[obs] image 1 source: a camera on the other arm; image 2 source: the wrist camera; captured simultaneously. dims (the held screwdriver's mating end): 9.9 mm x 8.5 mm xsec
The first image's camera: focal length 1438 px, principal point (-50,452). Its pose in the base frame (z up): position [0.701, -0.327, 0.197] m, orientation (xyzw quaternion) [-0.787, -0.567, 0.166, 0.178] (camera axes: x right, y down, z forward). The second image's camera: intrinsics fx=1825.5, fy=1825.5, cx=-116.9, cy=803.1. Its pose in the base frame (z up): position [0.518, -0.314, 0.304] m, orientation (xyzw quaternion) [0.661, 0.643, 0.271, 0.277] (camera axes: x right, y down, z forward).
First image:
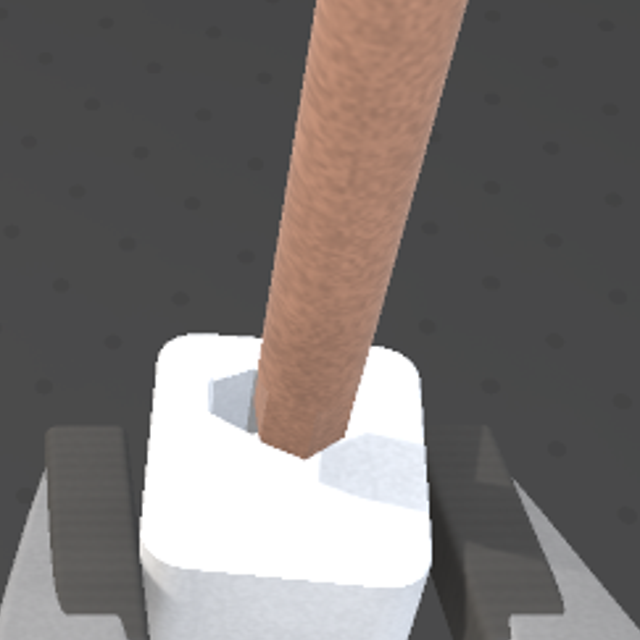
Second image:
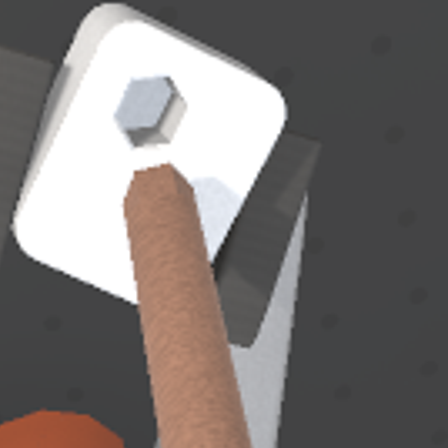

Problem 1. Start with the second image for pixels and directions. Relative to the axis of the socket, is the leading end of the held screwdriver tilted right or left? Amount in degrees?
5.5° right
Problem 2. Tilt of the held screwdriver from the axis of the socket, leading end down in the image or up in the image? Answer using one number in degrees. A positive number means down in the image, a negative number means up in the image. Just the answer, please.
-11.2
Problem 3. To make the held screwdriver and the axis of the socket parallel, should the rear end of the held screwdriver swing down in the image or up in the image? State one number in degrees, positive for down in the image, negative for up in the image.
-11.2
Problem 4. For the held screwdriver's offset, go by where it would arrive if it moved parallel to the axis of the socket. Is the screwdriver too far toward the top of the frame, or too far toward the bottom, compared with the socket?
Too far toward the bottom
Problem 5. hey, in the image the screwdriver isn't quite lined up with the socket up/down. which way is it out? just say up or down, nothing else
down
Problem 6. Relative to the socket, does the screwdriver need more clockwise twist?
Yes.
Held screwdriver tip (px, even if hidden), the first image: (298,421)
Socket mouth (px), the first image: (254,396)
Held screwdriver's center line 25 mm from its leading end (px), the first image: (330,275)
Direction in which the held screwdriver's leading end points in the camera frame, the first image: [0.10, 0.50, 0.86]
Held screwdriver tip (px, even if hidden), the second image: (157,193)
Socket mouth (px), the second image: (153,112)
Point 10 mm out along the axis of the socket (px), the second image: (167,128)
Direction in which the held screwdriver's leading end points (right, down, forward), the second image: [0.02, -0.68, 0.73]
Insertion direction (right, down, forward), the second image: [-0.07, -0.53, 0.85]
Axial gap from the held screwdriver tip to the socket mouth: 5.6 mm
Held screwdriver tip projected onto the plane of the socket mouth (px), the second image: (149,184)
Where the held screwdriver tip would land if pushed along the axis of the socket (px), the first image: (291,458)
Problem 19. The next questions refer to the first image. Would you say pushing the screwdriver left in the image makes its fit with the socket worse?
No
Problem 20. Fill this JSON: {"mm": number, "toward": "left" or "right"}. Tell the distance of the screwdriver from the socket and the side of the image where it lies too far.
{"mm": 4.9, "toward": "right"}
